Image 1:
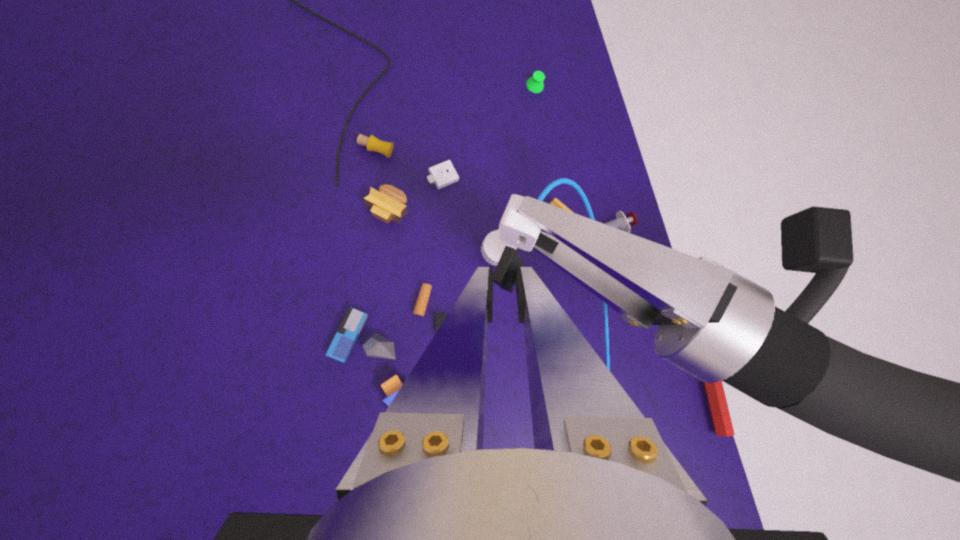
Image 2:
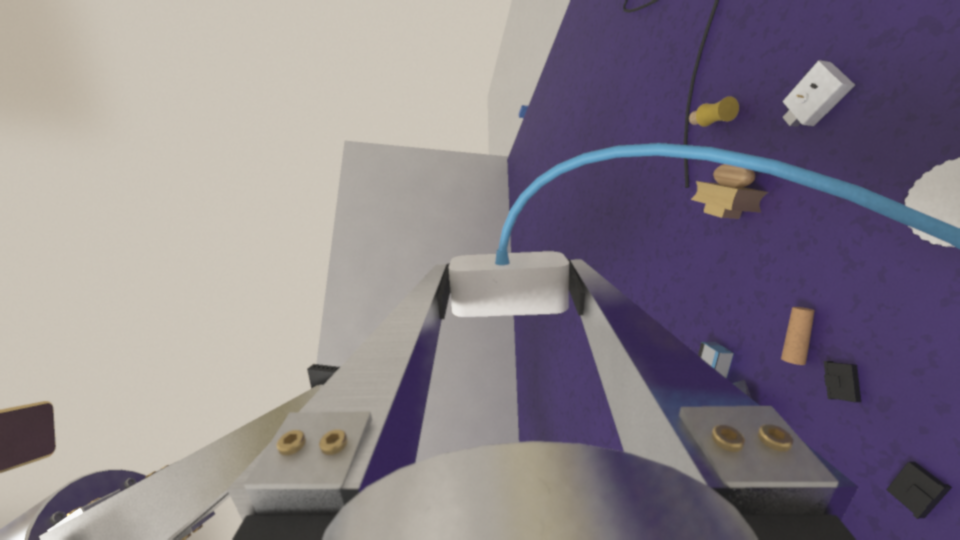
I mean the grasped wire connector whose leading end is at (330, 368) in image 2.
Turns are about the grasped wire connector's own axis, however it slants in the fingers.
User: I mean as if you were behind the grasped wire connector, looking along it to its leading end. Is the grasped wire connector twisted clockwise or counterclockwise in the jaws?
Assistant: Counterclockwise
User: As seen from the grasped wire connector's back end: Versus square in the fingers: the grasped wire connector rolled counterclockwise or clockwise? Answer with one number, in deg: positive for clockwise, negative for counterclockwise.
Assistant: -14
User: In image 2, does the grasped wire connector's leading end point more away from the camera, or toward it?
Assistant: Toward
